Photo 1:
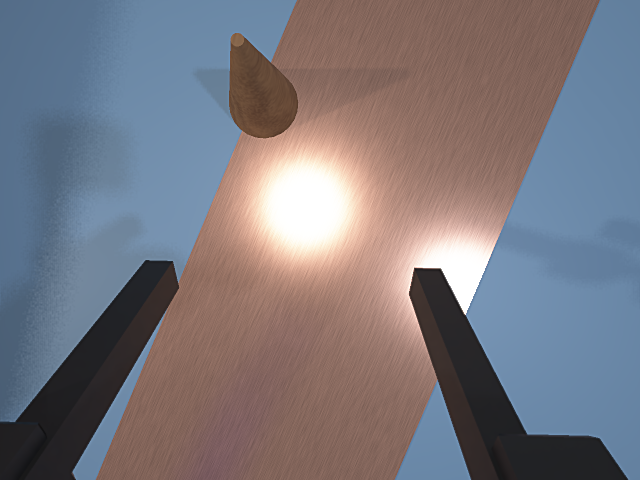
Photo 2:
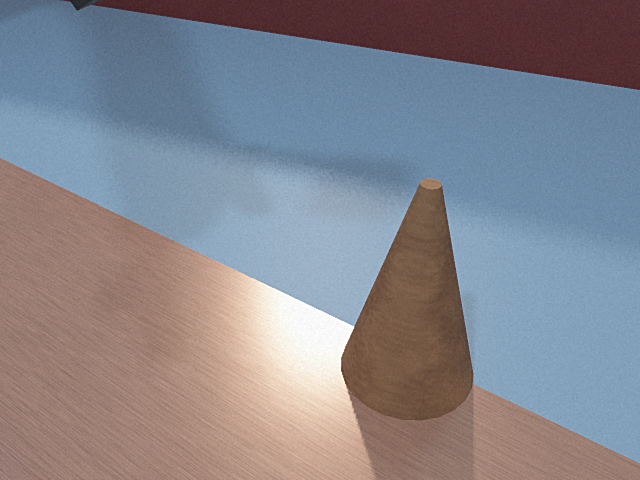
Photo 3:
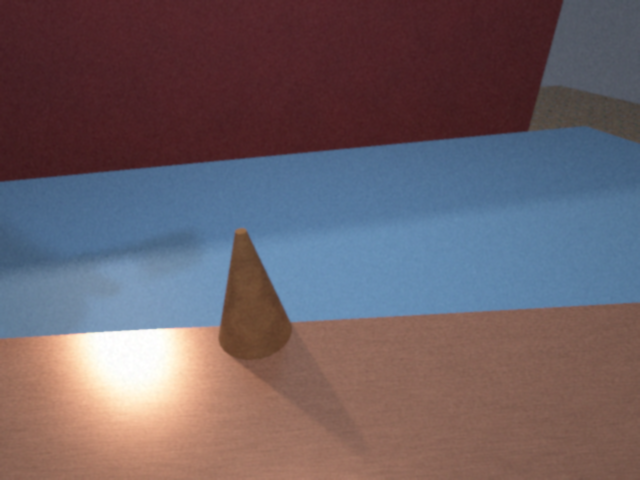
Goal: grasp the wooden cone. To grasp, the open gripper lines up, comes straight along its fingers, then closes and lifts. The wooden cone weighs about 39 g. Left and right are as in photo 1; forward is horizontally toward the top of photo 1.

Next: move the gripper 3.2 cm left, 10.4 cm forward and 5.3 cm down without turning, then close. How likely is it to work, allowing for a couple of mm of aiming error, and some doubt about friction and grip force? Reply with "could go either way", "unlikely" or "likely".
unlikely

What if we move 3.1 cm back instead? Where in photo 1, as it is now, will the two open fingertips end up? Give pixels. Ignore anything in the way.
[176, 357] and [410, 363]

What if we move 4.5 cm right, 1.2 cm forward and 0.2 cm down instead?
[296, 242] and [527, 248]

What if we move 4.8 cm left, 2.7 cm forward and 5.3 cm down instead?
[127, 211] and [293, 216]

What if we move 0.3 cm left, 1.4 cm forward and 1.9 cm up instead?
[142, 236] and [419, 244]

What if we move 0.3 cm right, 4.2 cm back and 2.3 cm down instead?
[204, 363] and [402, 369]

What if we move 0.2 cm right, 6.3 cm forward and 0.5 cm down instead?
[187, 110] and [414, 117]

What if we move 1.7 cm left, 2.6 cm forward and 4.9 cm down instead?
[182, 212] and [352, 217]
